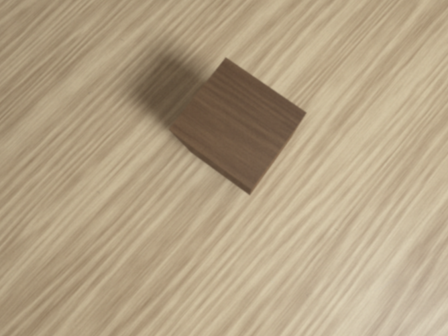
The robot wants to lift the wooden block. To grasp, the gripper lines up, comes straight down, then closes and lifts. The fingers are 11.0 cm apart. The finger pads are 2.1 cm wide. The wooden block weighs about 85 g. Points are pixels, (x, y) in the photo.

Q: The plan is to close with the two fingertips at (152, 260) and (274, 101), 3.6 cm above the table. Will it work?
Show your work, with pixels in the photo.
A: Way in: clear.
The fingers overlap it by 2.7 cm from their tips.
Width at the pads: 4.5 cm
Once gripped, the pads press on it head-on.
Weight: about 85 g
Center of mass: (239, 135), 0.5 cm horizontally from the middle of where it's gripped
The pads can hold that.
Answer: Yes.
